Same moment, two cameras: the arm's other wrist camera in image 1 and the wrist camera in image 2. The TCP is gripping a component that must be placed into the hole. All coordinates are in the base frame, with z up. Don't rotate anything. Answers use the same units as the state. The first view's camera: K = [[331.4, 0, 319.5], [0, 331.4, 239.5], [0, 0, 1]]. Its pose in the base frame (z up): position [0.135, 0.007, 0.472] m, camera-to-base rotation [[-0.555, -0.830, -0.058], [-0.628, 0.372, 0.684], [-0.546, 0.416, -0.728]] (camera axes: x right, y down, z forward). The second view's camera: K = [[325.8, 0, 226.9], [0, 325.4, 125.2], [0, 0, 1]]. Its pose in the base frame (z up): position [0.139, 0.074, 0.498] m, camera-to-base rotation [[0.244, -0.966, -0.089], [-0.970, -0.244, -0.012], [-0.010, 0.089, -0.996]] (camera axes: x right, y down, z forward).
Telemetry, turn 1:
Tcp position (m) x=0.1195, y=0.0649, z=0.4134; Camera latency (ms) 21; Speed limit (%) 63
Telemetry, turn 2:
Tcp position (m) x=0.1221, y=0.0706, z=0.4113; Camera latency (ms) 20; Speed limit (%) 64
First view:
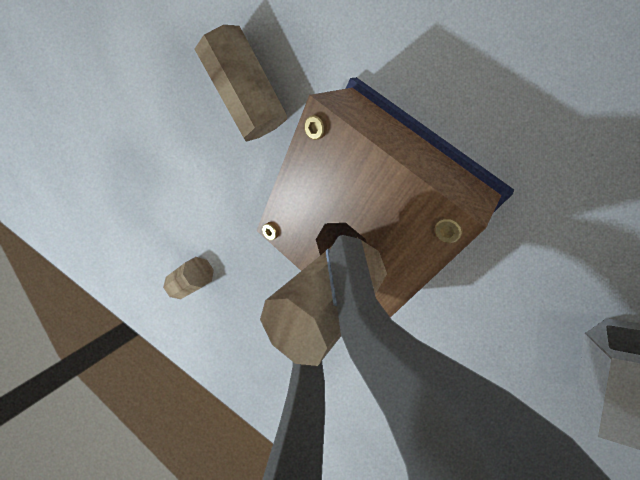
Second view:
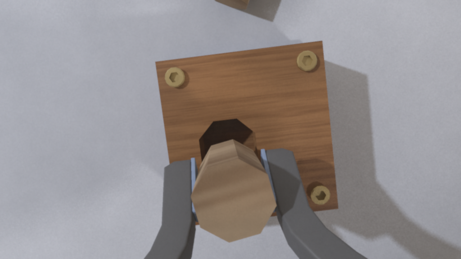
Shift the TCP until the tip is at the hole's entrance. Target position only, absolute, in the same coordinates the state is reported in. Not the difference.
x=0.1281, y=0.0725, z=0.4109
